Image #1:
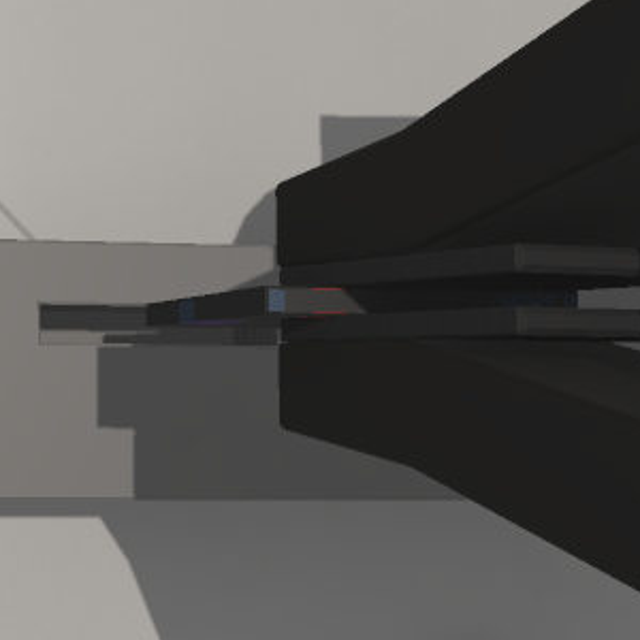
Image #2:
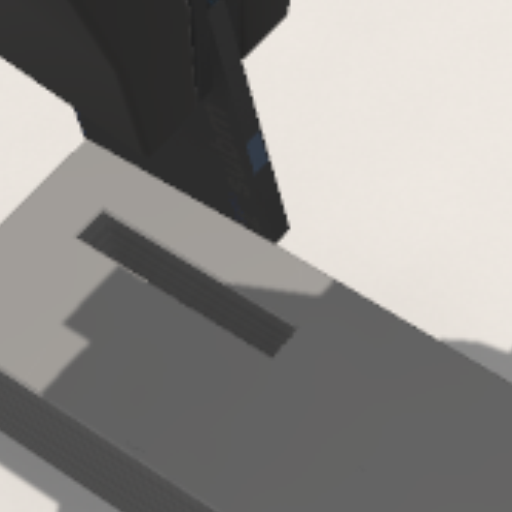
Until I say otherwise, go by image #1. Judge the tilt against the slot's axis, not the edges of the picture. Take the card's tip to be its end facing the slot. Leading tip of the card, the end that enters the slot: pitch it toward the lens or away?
Toward the lens

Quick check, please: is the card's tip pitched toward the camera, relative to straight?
No

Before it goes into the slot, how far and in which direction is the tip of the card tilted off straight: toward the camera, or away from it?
2° away from the camera

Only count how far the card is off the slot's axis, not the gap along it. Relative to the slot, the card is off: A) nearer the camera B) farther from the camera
B

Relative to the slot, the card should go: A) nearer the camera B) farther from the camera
A

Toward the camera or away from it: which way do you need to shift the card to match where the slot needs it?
Toward
